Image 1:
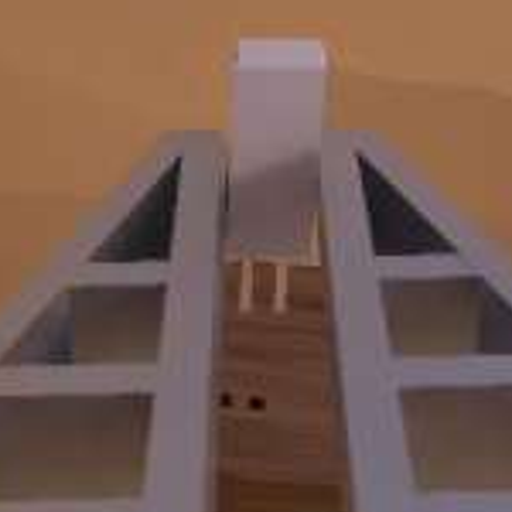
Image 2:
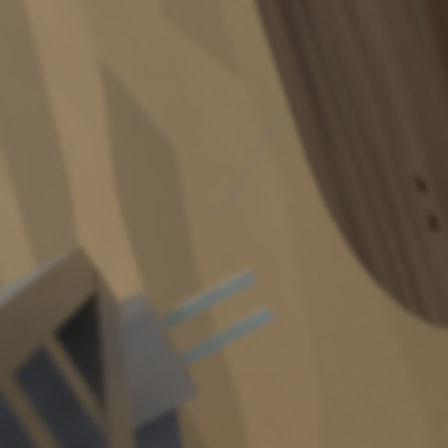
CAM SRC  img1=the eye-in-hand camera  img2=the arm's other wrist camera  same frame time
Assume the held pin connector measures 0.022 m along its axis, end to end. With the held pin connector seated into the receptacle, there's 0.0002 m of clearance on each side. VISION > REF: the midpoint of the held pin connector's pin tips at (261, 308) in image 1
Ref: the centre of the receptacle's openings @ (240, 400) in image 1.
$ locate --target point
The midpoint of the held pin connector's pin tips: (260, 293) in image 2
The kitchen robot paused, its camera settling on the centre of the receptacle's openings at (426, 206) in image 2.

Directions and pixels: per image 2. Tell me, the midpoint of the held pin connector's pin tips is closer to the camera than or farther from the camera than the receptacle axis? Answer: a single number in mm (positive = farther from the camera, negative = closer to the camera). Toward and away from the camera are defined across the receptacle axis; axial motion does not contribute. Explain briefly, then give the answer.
Image 2: leading end at (260, 293), receptacle at (426, 206)
Image 1: leading end at (261, 308), receptacle at (240, 400)
Let g be the gap along the axis, d the offset away from image 2's camera, and s the offset downward in image 2
s ≈ 0.4 mm
In image 2 it looks 10.8 mm out along the axis: 0.89 g + 0.45 d = 10.8
In image 1 it looks -0.6 mm across the axis (right is positive): -0.59 d - 0.81 s = -0.6
Solving: g = 11.9 mm, d = 0.5 mm
=> 0.5

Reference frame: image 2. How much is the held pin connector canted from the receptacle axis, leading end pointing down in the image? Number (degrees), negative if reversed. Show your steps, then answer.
Leading end at (260, 293)
10 mm back along its center line: (109, 373)
If it were straight, that would be at (112, 365)
The difference has a component of 6.1 px down in the image
At about 17.51 px/mm, that's 6.1 / 17.51 = 0.3 mm
Its tail end leans asin(0.3 / 10) = 2° that way, so its leading end points up in the image
=> -2

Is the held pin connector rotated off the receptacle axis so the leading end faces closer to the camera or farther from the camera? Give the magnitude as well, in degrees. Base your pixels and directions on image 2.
16° closer
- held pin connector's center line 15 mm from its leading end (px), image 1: (272, 140)
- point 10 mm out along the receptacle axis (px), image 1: (264, 327)
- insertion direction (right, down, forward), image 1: [-0.17, 0.74, 0.65]
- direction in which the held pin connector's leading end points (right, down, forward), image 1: [-0.04, 0.89, 0.46]
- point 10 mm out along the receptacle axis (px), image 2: (287, 273)
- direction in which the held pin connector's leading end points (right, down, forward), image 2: [0.89, -0.46, 0.04]
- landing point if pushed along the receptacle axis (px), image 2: (425, 213)
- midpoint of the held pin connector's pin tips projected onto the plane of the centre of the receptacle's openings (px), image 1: (234, 395)

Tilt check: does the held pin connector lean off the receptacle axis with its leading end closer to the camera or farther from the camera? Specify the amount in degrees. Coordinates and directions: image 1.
12° closer

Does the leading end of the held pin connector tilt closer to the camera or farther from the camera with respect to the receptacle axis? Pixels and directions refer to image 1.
closer
